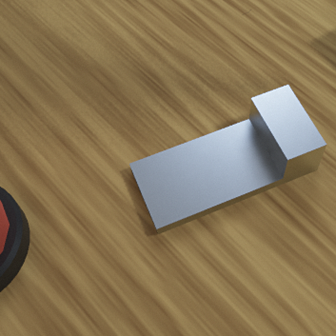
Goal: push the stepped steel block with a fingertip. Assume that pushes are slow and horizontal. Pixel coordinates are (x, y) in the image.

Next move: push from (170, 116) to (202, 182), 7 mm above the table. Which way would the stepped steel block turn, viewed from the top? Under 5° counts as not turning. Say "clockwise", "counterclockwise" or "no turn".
counterclockwise
